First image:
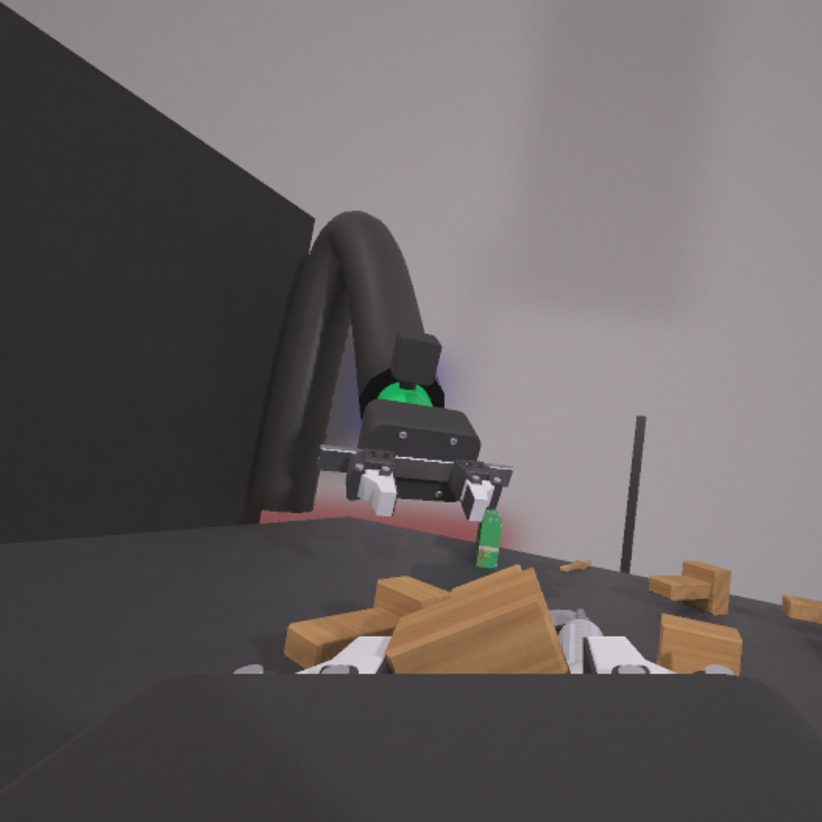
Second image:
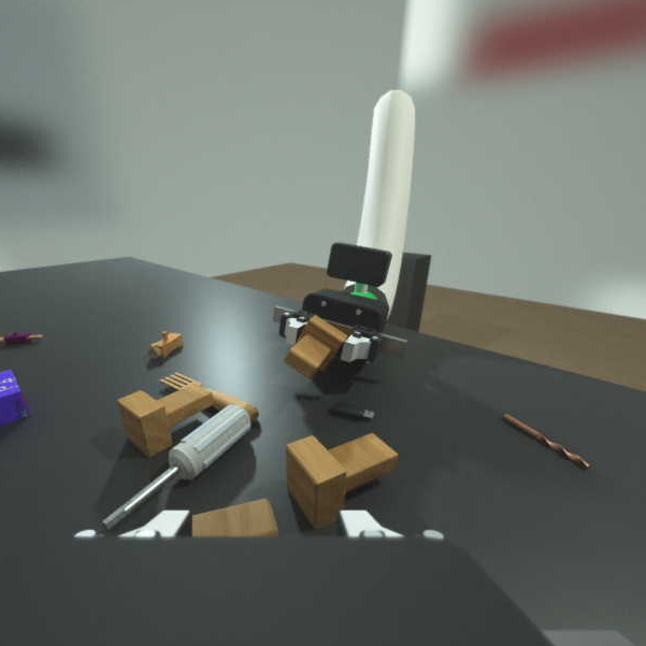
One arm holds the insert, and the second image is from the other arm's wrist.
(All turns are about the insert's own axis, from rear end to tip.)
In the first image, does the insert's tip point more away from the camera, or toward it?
away
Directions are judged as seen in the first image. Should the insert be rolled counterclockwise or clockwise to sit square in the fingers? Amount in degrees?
clockwise, 20°
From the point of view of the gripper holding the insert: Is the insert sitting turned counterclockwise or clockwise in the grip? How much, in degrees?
counterclockwise, 20°
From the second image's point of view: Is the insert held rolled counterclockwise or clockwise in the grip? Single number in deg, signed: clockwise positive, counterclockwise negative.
+20
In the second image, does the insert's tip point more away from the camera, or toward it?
toward
